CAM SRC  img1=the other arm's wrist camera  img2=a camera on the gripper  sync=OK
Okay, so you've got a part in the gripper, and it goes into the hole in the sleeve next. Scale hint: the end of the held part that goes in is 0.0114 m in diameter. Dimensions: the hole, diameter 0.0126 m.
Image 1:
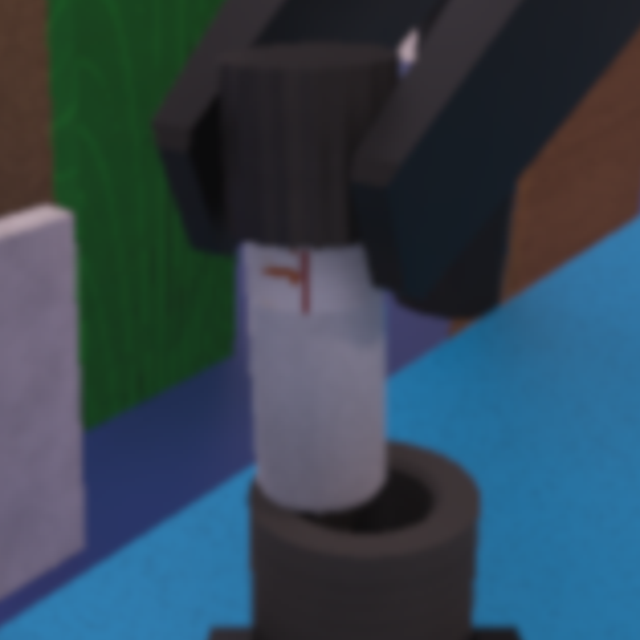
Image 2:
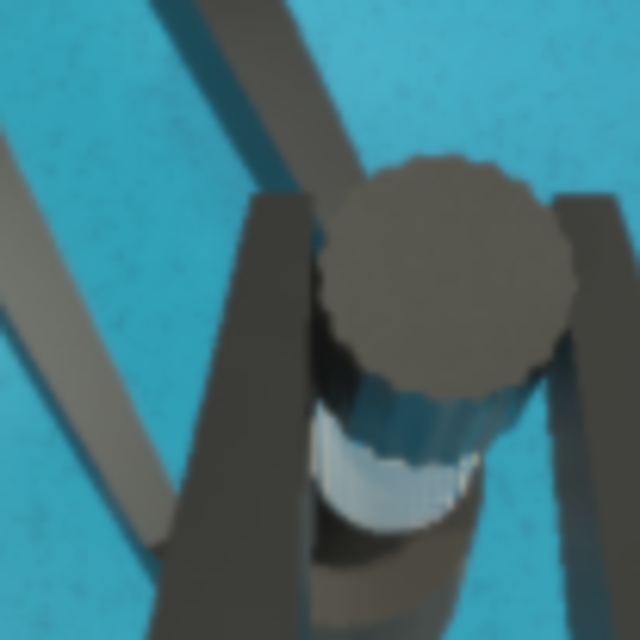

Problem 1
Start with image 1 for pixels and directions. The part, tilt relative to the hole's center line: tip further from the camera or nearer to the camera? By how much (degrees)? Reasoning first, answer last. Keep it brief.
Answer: If it were straight, the part would be seen about 60° from end-on
It's seen about 63° from end-on
Its tail end leans 63 - 60 = 3° further from the camera, so its tip points nearer to the camera
=> 3 deg nearer

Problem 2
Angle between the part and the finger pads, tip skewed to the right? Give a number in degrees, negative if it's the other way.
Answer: 4

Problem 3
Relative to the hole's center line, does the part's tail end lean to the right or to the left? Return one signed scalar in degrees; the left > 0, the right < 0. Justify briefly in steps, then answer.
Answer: Tip at (321, 484)
30 mm back along its center line: (311, 150)
If it were straight, that would be at (321, 156)
The difference has a component of 9.9 px to the left
At about 12.63 px/mm, that's 9.9 / 12.63 = 0.8 mm
Its tail end leans asin(0.8 / 30) = 2° that way, so its tip points to the right
=> 2

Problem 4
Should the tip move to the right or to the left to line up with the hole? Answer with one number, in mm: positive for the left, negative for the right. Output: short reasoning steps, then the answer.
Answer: Tip at (321, 484), hole at (363, 492)
Gap along the axis ≈ 0.5 mm
Pushed straight in, it lands at (321, 489)
Its miss has a component of 42.5 px to the left
Scale that way ≈ 11.21 px/mm
Offset = 42.5 / 11.21 = 3.8 mm
=> -3.8
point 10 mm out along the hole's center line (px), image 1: (365, 391)
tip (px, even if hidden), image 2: (390, 453)
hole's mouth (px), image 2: (339, 473)
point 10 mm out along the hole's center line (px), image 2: (341, 428)
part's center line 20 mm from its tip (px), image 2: (417, 368)
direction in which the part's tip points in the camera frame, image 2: [-0.07, 0.52, 0.85]
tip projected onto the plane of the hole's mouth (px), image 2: (390, 455)

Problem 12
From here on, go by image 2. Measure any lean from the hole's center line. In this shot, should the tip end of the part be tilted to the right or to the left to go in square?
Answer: It should be tilted to the right.
